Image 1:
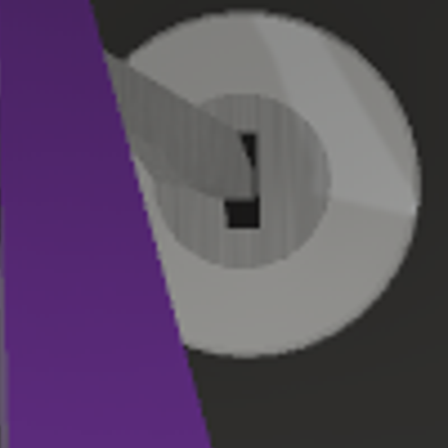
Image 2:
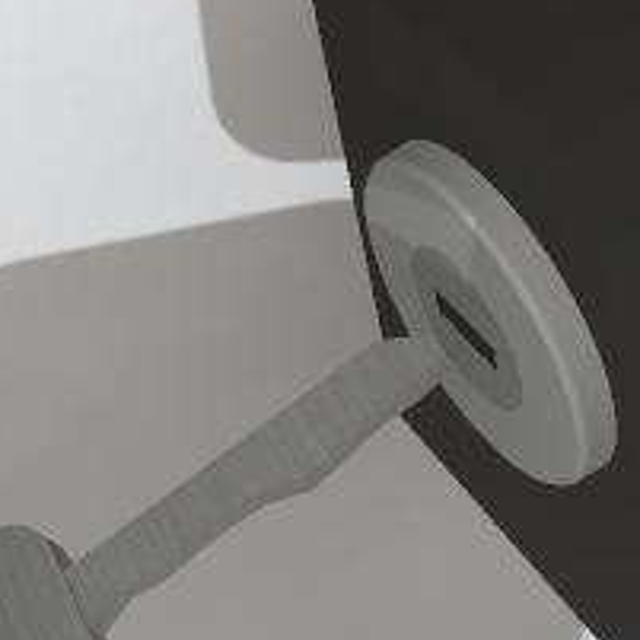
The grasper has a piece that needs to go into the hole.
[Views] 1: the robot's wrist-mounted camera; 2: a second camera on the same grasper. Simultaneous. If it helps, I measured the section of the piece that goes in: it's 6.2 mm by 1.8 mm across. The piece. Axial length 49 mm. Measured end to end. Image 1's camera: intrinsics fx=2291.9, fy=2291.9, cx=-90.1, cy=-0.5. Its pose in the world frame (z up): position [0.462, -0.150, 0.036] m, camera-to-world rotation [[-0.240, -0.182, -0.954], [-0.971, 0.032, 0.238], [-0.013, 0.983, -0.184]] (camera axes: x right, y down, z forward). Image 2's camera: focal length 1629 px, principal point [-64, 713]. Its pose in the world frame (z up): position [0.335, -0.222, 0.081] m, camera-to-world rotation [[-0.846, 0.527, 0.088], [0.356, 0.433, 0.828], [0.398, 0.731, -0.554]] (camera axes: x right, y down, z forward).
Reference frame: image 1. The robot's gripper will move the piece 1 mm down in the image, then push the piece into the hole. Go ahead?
Not yet. That move goes the wrong way. Swing the piece's rear end 17° right and 7° down in the image, pivoting on its tip. Move the piece 1 mm up in the image. Then guide it straight in.

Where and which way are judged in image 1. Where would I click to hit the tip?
[240, 186]

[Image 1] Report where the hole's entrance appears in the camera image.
[241, 180]

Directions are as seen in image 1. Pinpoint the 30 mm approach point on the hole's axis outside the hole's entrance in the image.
[187, 124]

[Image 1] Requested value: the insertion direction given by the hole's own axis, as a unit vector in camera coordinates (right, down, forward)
[0.24, 0.18, 0.95]

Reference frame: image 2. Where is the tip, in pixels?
[444, 350]

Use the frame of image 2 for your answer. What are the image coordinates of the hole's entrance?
[465, 329]

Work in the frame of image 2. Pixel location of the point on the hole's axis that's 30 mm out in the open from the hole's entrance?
[65, 580]

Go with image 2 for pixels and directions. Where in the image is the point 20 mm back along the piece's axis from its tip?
[191, 531]

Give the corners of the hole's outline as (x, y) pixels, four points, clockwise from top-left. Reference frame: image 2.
[434, 286], [495, 349], [497, 372], [438, 309]

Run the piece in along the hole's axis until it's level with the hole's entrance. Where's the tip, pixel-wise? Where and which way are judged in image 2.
[471, 333]

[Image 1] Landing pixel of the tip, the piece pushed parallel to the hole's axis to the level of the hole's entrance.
[243, 189]
